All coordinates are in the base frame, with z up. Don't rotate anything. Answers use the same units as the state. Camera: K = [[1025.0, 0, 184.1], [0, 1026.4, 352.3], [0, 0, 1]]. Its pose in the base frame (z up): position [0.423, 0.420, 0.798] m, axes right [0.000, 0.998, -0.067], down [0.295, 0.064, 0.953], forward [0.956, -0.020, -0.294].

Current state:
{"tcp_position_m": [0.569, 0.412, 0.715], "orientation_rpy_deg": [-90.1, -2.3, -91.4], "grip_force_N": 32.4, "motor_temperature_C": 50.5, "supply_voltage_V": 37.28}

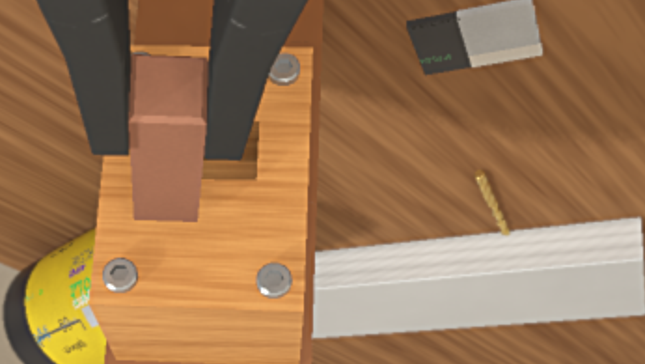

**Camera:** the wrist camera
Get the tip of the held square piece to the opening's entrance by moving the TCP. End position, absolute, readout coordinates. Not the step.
[0.570, 0.422, 0.705]
